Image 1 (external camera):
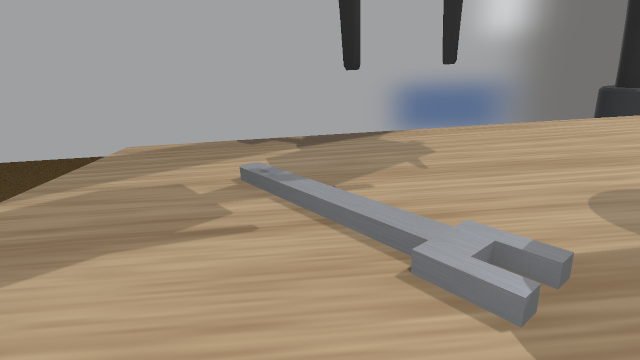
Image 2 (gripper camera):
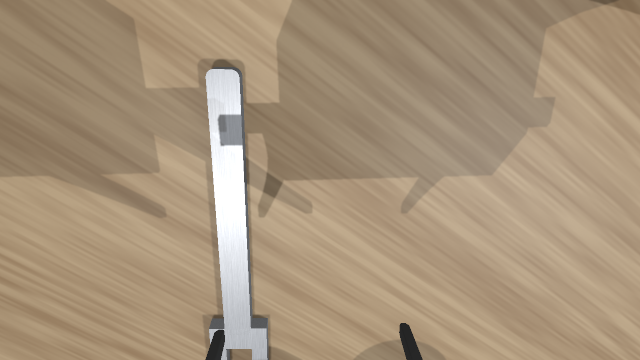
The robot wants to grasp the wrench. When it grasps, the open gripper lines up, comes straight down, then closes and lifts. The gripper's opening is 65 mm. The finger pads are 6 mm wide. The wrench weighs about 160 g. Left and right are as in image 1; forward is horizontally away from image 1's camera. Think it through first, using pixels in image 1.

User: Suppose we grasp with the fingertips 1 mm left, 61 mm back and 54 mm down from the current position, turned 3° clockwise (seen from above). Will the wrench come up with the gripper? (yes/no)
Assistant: Open fingertips: (371, 287) and (497, 217)
Their height above the table: 5 mm
Way in: clear.
The fingers overlap it by 3 mm from their tips.
Width at the pads: 29 mm
Once gripped, the pads press on it head-on.
Weight: about 160 g
Center of mass: (349, 209), 45 mm horizontally from the middle of where it's gripped
The pads can hold that.
Answer: yes
